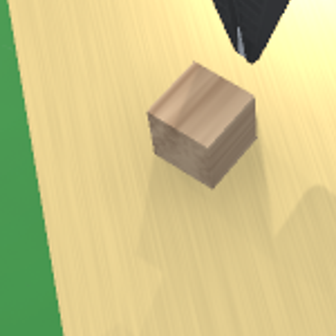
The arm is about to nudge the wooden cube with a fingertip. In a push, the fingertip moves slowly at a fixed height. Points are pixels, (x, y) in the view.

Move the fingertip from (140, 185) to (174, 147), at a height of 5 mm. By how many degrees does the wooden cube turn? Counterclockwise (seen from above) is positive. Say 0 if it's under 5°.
-13
